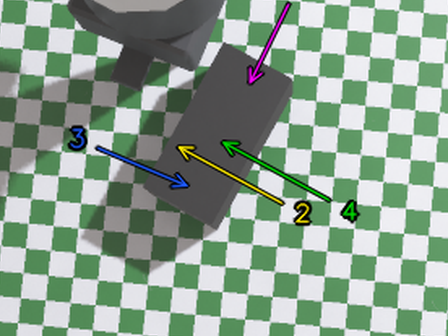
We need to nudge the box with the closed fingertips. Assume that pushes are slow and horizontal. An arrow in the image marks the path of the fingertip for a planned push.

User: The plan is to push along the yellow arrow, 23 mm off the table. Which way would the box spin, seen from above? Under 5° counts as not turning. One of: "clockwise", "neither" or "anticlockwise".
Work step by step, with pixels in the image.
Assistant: The push goes from [282, 203] to [179, 147].
In the image, it goes mostly left.
The center of mass is at [220, 138].
The push's line passes below the center of mass.
Pushing left, below the center of mass, turns it clockwise.
Answer: clockwise
